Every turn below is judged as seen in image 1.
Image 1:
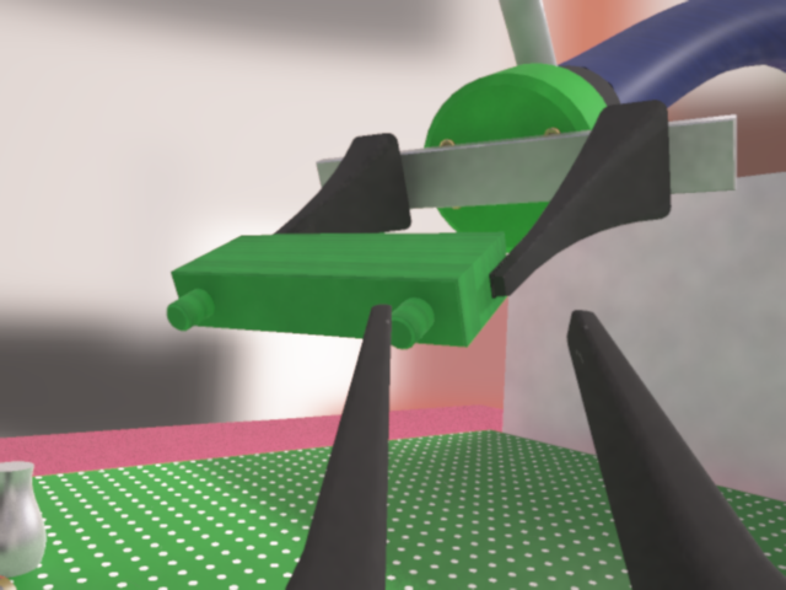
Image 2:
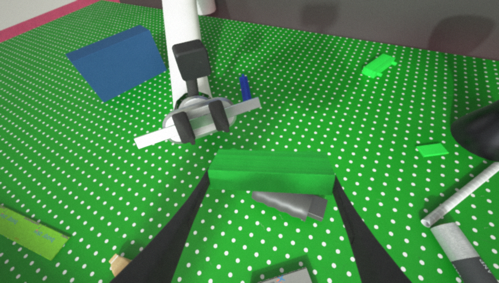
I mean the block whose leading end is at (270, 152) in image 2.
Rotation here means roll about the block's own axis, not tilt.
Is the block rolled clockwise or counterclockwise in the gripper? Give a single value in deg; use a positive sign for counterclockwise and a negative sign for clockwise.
-1
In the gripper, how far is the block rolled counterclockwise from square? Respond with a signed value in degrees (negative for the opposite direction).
-1
